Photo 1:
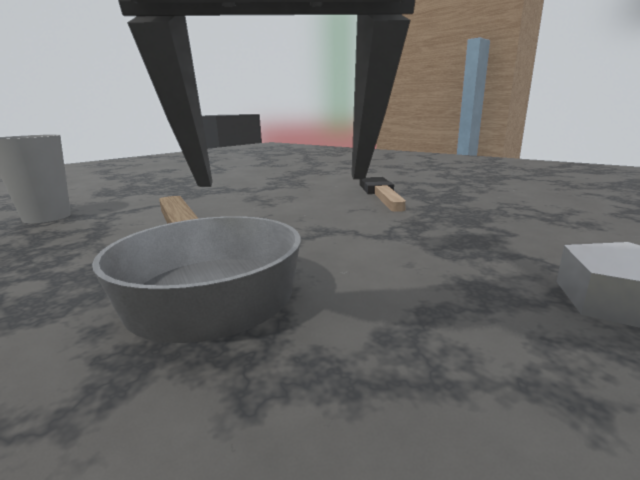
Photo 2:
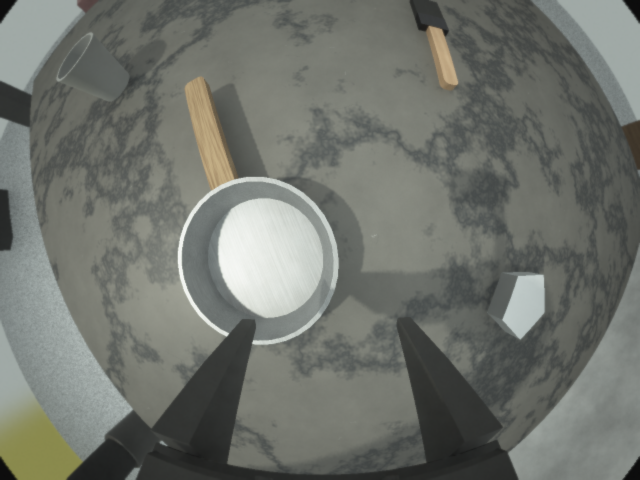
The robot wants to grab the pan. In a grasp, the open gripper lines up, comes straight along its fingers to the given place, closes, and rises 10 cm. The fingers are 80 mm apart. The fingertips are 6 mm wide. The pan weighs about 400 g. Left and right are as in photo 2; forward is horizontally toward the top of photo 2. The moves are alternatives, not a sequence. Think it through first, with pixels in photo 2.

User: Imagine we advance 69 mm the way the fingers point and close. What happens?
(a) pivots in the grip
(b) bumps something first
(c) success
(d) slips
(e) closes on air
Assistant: Open fingertips: (276, 267) and (375, 266)
Their height above the table: 18 mm
Way in: clear.
The fingers overlap it by 22 mm from their tips.
Width at the pads: 8 mm
Once gripped, the pads press on it about 5° from head-on.
Weight: about 400 g
Center of mass: (254, 248)
That's more twist than the pads can resist.
Answer: a

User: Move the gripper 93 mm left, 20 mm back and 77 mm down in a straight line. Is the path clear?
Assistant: Path of the gripper's tip: (326, 324) to (225, 310)
Height above the table: 83 mm to 6 mm
After 71 mm, a finger hits the pan at (311, 319).
Answer: No.
